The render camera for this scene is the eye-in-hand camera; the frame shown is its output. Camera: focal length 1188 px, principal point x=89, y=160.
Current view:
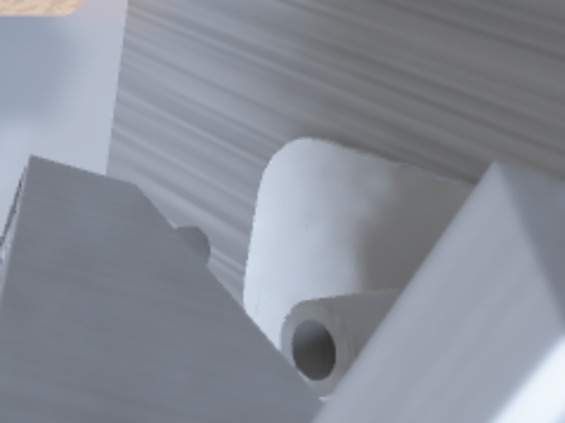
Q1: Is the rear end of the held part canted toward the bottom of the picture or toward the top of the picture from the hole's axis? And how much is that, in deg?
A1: Down, 4 deg

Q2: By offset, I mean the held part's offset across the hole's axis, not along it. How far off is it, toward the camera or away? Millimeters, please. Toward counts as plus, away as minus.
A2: -1 mm

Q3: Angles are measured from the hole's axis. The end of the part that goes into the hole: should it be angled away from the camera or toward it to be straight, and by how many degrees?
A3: Toward the camera, 8°

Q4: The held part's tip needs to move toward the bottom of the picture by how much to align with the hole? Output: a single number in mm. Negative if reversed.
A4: +12
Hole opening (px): x=313, y=350
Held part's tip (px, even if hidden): x=196, y=247
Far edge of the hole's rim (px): x=291, y=352
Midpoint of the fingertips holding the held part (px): x=58, y=226
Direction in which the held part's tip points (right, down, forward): [0.71, -0.07, 0.70]
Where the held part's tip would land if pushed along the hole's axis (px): x=286, y=239
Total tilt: 9 deg
